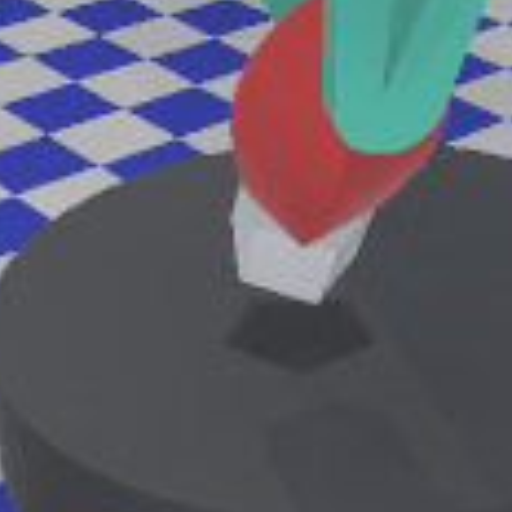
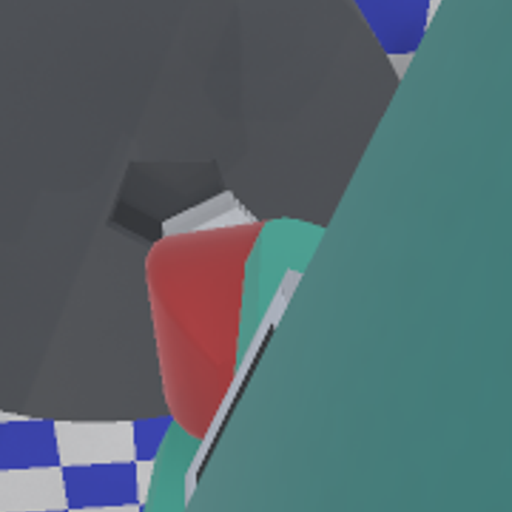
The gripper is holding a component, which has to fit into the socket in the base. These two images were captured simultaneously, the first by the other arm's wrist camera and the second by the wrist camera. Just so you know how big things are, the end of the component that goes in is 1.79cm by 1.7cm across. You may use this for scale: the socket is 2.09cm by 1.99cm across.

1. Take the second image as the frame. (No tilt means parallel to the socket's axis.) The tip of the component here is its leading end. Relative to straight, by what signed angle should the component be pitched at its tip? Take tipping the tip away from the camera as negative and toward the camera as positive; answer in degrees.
+24°
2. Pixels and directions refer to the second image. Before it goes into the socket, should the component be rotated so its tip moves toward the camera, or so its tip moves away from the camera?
It should be rotated so its tip moves toward the camera.
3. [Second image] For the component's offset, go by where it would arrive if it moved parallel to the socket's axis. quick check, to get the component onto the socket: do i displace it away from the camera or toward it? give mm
away from the camera, 4.0 mm
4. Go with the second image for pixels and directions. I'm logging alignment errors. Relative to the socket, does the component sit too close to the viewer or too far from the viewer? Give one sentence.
It sits too close to the viewer.
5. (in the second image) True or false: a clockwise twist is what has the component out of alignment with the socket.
False
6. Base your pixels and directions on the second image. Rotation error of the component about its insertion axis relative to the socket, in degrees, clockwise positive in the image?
-26
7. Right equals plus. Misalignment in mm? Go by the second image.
6.2 mm
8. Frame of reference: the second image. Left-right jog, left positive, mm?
6.2 mm
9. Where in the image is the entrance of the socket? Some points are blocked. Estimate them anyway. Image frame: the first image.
(301, 328)
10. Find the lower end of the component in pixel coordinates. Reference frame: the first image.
(288, 254)
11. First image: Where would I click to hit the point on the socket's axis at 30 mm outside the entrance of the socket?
(297, 141)
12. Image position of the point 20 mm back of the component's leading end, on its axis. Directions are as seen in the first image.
(324, 153)
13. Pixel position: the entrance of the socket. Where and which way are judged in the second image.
(171, 206)
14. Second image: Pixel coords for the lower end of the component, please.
(216, 248)
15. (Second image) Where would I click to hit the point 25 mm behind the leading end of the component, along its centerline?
(239, 309)
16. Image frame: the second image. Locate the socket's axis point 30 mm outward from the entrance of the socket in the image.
(185, 339)
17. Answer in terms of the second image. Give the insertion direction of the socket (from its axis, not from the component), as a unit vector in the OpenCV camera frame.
[-0.06, -0.56, 0.83]
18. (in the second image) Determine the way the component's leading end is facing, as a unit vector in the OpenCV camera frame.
[-0.06, -0.17, 0.98]
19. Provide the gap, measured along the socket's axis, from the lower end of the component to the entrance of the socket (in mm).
16.5 mm
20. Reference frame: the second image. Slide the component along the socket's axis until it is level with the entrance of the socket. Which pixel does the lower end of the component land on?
(205, 183)
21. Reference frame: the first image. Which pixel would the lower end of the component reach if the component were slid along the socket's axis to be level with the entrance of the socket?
(290, 355)
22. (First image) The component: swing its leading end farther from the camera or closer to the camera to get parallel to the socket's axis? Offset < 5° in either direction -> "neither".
Closer
